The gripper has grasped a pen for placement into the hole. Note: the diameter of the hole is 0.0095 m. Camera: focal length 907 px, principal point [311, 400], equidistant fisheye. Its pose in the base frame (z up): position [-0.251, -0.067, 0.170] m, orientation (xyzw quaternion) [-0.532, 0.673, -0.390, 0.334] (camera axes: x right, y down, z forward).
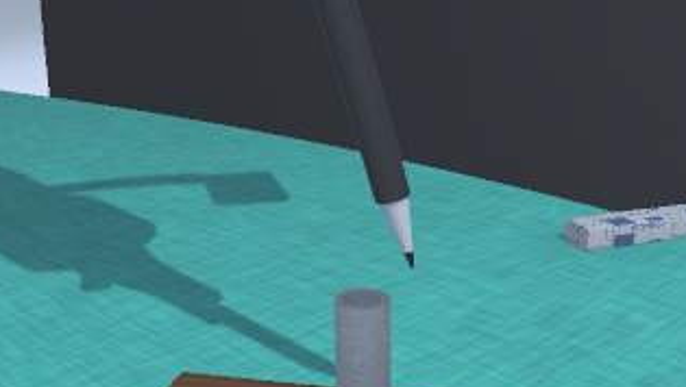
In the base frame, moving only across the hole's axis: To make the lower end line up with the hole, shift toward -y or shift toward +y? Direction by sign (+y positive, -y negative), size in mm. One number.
14.2
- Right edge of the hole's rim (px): [381, 298]
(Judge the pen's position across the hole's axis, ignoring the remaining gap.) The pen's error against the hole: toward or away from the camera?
Away
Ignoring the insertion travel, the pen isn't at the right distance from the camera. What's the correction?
Bring it closer to the camera.
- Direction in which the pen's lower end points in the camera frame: [0.29, 0.81, 0.51]
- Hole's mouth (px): [362, 298]
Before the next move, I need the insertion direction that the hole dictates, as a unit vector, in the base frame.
[0.00, 0.00, -1.00]
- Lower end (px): [412, 267]
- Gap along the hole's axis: 5.2 mm
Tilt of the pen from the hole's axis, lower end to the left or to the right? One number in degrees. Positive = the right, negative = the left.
15
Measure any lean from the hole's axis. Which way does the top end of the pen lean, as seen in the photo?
Left
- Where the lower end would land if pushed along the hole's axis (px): [412, 287]
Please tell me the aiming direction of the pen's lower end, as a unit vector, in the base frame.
[0.01, -0.26, -0.96]
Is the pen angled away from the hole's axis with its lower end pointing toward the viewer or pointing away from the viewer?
Away
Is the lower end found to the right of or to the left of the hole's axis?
Right
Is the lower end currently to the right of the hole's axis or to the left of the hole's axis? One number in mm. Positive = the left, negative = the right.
-12.5
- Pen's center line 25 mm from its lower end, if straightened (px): [412, 171]
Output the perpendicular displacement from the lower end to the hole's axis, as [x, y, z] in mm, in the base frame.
[-4.0, 14.2, 0.0]
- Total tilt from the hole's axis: 15 deg
